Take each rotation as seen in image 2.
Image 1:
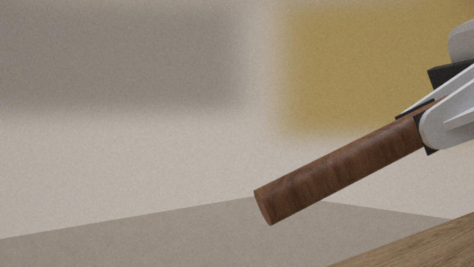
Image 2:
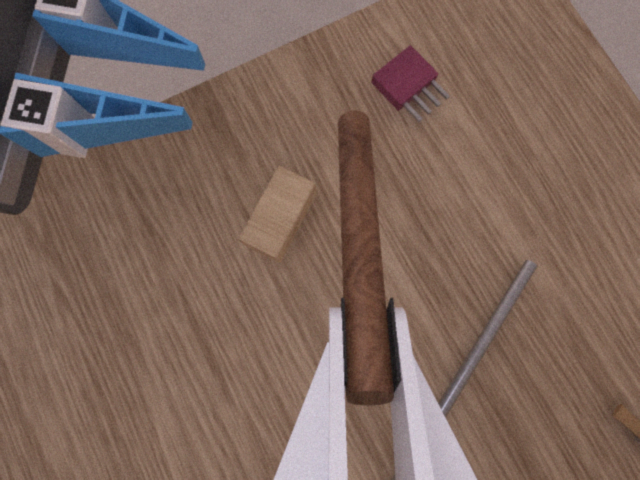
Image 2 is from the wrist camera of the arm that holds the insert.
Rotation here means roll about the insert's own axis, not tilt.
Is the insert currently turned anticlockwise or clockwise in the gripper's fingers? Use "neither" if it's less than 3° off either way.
Anticlockwise
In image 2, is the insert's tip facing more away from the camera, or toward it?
Away
